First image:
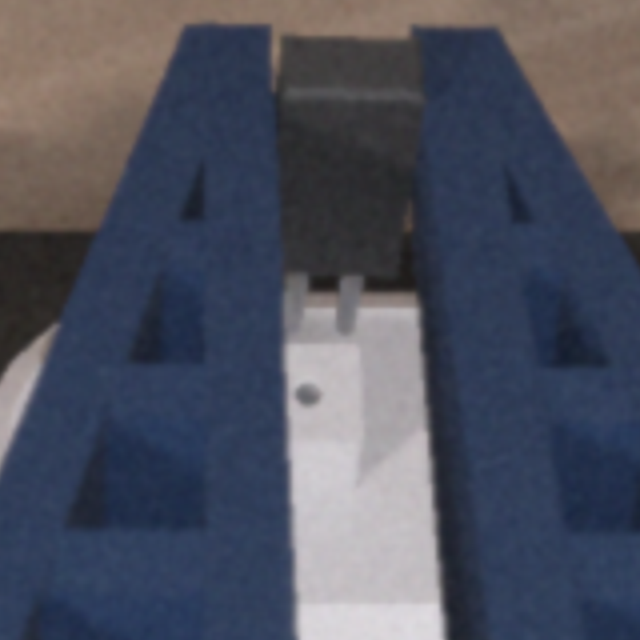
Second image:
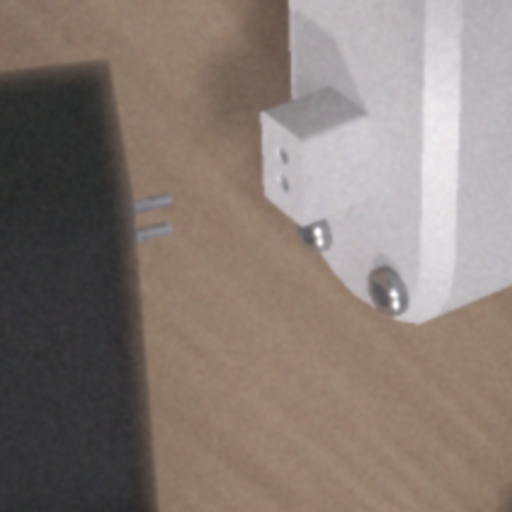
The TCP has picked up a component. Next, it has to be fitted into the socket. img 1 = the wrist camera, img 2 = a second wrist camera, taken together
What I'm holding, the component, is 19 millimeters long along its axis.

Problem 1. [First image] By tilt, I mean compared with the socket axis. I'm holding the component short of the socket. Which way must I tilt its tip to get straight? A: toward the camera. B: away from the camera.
B
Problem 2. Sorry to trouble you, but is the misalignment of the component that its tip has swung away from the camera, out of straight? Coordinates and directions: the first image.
No
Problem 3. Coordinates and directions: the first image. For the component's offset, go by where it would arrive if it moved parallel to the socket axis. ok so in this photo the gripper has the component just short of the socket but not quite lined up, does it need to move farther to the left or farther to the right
farther to the left
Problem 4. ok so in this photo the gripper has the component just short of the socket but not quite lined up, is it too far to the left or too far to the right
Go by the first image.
too far to the right
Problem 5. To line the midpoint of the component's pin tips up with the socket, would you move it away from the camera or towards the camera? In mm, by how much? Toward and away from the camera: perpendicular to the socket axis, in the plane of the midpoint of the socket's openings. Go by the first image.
1.5 mm away
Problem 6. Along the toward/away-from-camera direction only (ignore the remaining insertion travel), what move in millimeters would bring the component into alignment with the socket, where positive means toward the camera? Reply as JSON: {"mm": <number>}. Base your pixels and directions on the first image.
{"mm": -1.5}
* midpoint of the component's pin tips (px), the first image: (318, 326)
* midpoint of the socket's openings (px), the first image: (283, 392)
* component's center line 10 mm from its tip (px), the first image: (335, 195)
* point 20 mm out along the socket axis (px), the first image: (298, 205)
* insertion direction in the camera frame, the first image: [-0.01, 0.52, 0.85]
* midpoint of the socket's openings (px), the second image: (282, 169)
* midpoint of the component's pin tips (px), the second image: (169, 213)
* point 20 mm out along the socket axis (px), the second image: (51, 258)
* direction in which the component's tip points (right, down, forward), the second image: [0.96, -0.22, 0.15]
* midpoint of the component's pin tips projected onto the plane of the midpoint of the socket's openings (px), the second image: (294, 164)
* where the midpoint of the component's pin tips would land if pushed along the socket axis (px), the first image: (308, 421)
